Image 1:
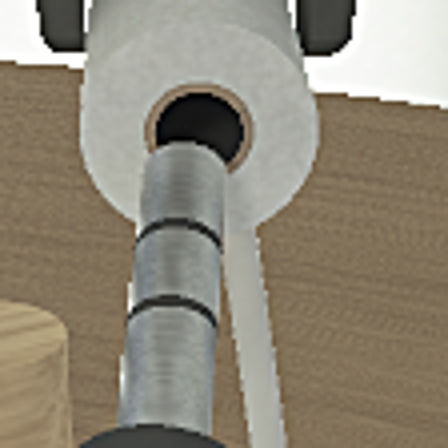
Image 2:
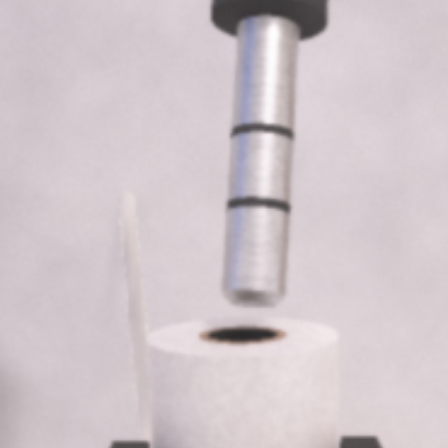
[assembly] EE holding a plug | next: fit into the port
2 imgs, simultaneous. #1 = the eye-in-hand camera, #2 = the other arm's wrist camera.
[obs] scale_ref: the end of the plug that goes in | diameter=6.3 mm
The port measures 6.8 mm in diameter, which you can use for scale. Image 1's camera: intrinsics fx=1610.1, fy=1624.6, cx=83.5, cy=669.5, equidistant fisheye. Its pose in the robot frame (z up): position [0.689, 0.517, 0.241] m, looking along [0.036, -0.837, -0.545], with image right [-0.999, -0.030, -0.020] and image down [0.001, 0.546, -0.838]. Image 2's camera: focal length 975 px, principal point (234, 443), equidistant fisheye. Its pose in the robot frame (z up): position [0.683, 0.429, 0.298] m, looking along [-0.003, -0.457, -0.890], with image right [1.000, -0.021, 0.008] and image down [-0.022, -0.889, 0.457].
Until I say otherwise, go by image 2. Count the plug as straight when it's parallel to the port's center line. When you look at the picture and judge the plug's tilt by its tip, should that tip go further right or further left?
The tip should go further right.

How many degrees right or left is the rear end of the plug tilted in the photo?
4° right.

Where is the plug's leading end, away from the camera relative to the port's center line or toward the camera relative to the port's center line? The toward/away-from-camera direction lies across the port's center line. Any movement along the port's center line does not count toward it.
away

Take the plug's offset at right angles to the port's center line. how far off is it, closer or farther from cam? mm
farther, 1.6 mm

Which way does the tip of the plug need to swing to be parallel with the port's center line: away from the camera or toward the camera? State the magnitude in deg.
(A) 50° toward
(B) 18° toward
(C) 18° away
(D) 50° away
C
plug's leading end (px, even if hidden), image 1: (185, 165)
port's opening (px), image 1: (199, 132)
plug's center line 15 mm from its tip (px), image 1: (173, 310)
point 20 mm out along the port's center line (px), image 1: (209, 251)
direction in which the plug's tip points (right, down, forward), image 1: [0.10, -0.86, 0.49]
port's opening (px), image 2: (242, 335)
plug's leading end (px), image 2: (253, 304)
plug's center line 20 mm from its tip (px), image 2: (264, 109)
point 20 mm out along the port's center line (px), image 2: (238, 125)
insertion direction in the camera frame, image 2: [0.02, 0.95, 0.31]
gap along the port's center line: 2.7 mm
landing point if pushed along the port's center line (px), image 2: (253, 331)
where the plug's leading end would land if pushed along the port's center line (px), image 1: (184, 151)

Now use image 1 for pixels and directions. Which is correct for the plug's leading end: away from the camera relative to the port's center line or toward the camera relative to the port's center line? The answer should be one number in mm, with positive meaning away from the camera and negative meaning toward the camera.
1.5
